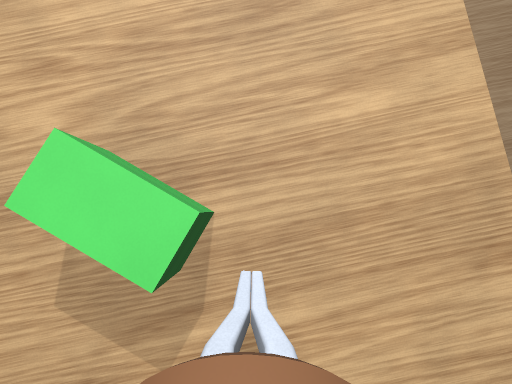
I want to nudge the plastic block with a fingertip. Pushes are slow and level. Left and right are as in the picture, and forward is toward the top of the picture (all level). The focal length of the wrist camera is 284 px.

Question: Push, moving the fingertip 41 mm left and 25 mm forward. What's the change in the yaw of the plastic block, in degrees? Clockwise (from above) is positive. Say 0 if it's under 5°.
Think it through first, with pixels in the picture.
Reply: The push goes from (251, 279) to (163, 225).
In the picture, it goes mostly left.
The center of mass is at (126, 209). Projected to the push's height, it's at (139, 209).
The push's line passes through the center of mass.
Pushing left, through the center of mass, slides it with almost no turn.
Answer: 0

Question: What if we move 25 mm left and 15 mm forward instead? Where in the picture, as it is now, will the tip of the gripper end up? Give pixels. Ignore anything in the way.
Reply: (198, 246)
